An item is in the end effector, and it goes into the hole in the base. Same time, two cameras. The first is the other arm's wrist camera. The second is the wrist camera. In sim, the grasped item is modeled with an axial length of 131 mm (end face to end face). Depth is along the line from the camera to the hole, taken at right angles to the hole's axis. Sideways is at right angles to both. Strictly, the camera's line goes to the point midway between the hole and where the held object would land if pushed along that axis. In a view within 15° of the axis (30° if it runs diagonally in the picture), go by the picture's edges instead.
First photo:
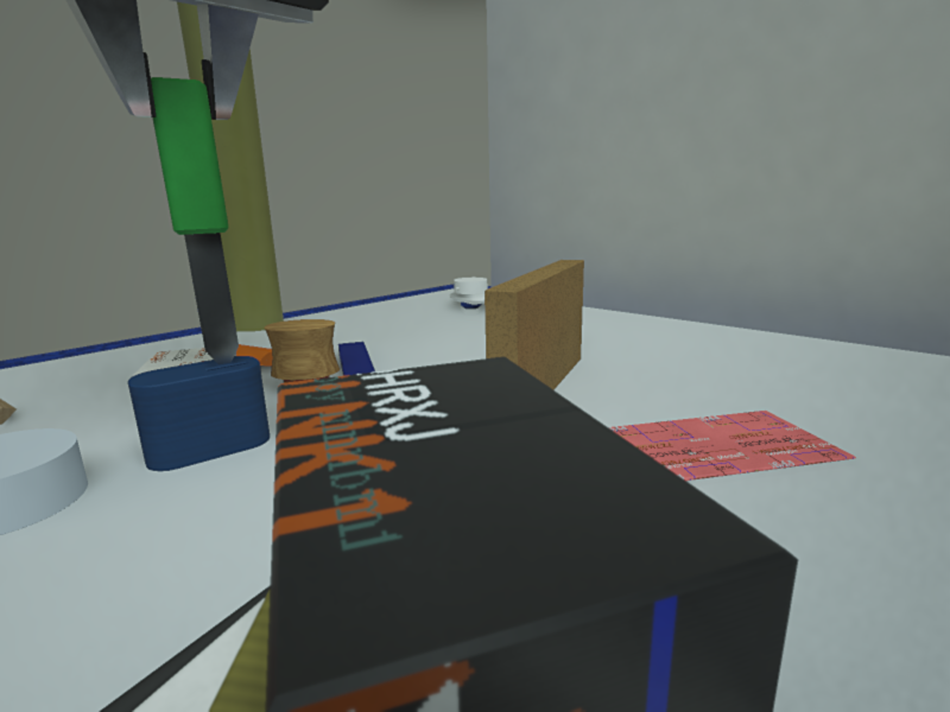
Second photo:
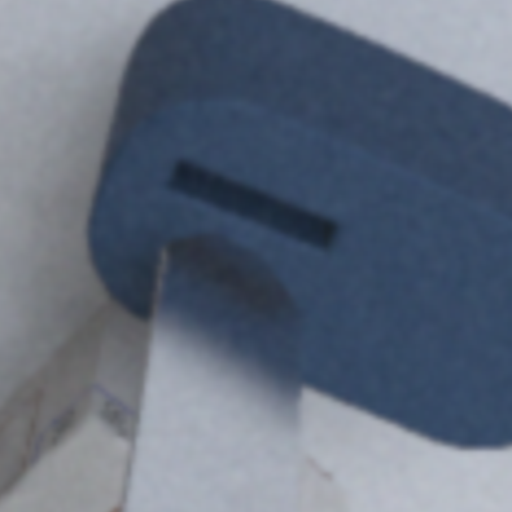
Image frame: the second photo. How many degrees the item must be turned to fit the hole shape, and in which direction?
7° counterclockwise
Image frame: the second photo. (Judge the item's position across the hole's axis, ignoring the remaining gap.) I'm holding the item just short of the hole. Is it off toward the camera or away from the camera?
It's off away from the camera.
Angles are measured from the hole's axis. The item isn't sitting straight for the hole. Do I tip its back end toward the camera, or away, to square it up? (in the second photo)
Toward
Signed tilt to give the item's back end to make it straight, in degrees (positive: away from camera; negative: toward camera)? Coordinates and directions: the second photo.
-3°
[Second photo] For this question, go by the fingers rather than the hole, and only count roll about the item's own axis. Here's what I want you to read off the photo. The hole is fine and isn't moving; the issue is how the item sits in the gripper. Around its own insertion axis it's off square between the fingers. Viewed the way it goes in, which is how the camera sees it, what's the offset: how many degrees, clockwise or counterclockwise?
22 degrees clockwise
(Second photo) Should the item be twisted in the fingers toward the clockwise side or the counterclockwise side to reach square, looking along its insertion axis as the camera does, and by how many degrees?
the counterclockwise side, 22 degrees
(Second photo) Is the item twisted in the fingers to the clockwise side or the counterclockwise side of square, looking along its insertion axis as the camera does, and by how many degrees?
the clockwise side, 22 degrees
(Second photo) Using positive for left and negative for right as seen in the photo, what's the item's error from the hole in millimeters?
+1.4 mm
